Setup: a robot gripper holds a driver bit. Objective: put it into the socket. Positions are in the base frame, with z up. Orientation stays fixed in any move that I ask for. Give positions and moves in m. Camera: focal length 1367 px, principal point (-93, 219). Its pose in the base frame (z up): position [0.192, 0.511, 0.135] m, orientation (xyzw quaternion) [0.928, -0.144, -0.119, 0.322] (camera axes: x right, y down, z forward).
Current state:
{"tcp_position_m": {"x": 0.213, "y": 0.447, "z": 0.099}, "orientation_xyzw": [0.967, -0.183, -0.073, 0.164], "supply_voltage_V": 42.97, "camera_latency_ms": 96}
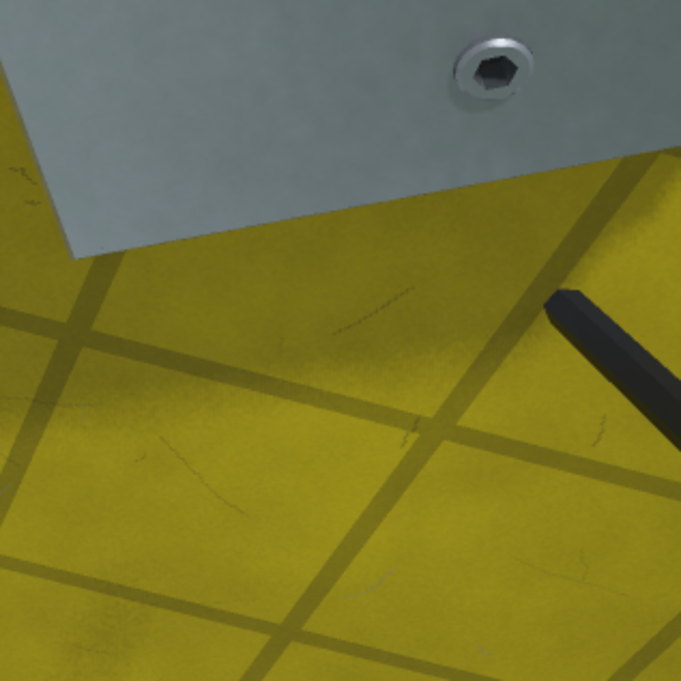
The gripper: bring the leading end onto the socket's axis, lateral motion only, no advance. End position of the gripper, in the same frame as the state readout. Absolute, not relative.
{"x": 0.214, "y": 0.450, "z": 0.099}
